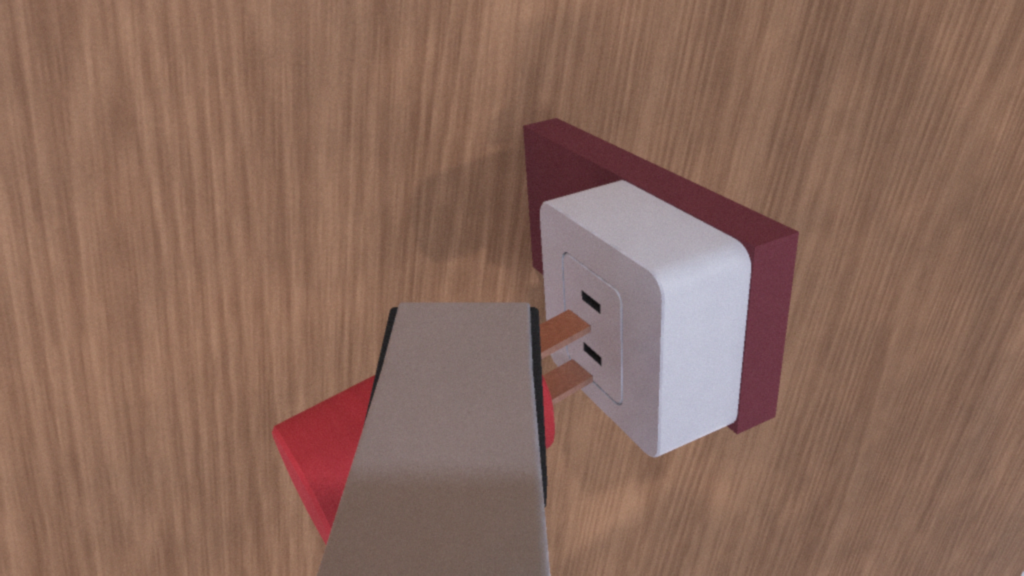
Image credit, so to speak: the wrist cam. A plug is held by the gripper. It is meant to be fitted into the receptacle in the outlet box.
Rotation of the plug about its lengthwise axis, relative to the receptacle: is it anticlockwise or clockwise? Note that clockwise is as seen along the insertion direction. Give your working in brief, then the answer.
Across its leading end, its midline runs from (572, 336) to (593, 353)
Matched to the receptacle, that would run from (572, 338) to (593, 352)
So it's rolled about 6° clockwise
So: clockwise

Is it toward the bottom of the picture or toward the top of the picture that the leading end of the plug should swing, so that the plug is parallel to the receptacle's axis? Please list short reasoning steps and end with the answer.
Leading end at (582, 345)
50 mm back along its center line: (341, 479)
If it were straight, that would be at (324, 439)
The difference has a component of 43.5 px toward the bottom of the picture
At about 6.15 px/mm, that's 43.5 / 6.15 = 7.1 mm
Its tail end leans asin(7.1 / 50) = 8° that way, so its leading end points toward the top of the picture
So: down

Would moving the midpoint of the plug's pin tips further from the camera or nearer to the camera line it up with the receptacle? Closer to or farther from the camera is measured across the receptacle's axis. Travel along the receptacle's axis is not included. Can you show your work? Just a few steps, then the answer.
Leading end at (582, 345), receptacle at (591, 328)
Gap along the axis ≈ 7.7 mm
Pushed straight in, it lands at (616, 332)
Its miss has a component of 21.8 px nearer to the camera
Scale that way ≈ 2.27 px/mm
Offset = 21.8 / 2.27 = 9.6 mm
So: further

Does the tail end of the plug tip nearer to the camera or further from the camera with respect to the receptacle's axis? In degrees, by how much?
nearer, 2 degrees

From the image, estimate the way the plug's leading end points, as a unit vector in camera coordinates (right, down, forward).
[0.82, -0.41, 0.40]

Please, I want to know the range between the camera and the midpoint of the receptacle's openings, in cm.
15.5 cm

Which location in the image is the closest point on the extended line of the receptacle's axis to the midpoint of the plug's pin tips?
(559, 340)
